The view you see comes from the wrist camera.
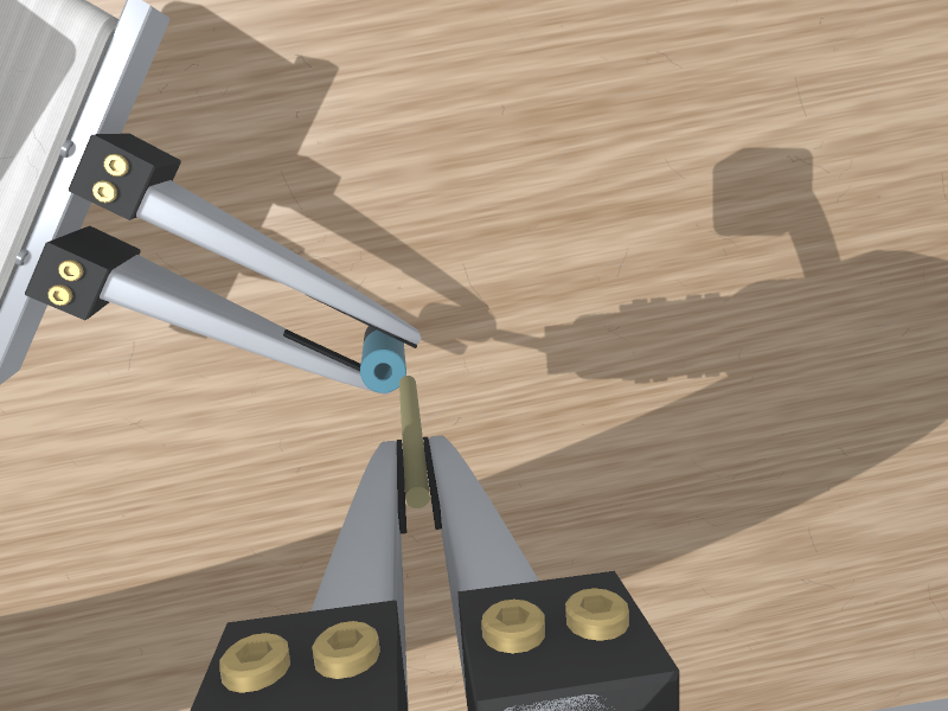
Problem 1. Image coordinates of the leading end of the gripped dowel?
(407, 383)
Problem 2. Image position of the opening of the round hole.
(383, 371)
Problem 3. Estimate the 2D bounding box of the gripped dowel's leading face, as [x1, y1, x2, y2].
[399, 375, 415, 391]
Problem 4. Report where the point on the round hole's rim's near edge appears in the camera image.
(382, 363)
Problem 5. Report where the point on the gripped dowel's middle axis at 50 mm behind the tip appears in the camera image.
(413, 454)
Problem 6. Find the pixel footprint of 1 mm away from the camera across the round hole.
3.0
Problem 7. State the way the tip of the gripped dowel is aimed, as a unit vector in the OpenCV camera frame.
[-0.13, -0.32, 0.94]
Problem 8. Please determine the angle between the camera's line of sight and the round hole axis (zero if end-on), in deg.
19°
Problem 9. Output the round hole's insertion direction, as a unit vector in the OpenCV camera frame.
[-0.13, -0.29, 0.95]
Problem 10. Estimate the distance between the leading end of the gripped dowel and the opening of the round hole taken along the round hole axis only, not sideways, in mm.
0.2 mm
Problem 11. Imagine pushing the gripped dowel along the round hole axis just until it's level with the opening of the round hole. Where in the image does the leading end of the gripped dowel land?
(407, 383)
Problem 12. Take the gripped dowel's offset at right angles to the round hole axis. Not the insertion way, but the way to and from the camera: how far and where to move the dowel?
4.2 mm closer to the camera
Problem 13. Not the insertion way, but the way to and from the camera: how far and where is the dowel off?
4.2 mm too far from the camera
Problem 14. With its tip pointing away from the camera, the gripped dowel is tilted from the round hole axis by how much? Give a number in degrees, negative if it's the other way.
-1
